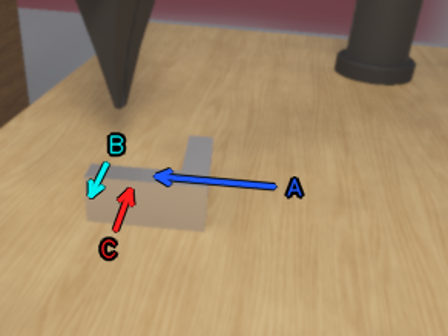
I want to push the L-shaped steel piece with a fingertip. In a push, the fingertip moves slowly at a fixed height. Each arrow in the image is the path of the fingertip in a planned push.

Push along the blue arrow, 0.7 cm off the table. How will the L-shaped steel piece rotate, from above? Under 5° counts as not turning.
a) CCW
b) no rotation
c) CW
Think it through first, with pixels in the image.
The push goes from (273, 186) to (157, 176).
In the image, it goes mostly left.
The center of mass is at (169, 187). Projected to the push's height, it's at (168, 199).
The push's line passes above the center of mass.
Pushing left, above the center of mass, turns it counterclockwise.
Answer: a
